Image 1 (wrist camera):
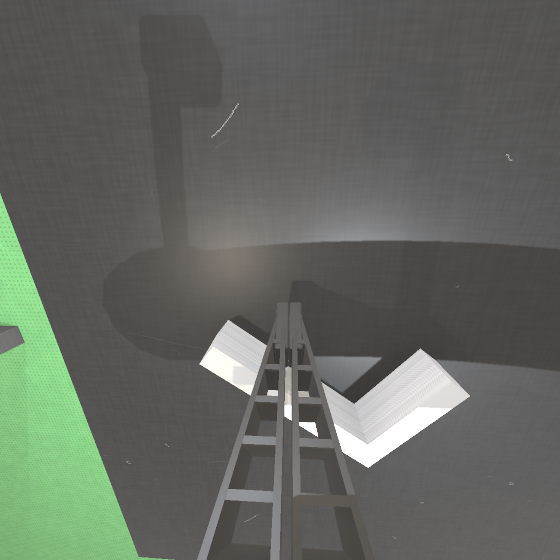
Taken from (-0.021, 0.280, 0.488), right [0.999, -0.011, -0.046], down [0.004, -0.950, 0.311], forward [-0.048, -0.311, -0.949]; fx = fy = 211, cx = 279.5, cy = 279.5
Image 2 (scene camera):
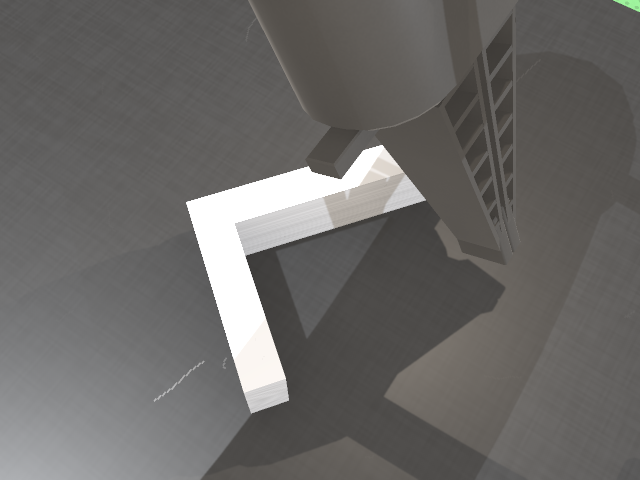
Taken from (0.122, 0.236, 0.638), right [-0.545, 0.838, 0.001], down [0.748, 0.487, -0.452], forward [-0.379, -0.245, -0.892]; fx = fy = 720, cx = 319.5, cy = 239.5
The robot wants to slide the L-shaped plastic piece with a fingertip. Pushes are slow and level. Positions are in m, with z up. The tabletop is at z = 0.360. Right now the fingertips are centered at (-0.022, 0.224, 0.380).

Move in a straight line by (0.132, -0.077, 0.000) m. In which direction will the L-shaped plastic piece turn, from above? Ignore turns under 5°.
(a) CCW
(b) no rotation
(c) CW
c
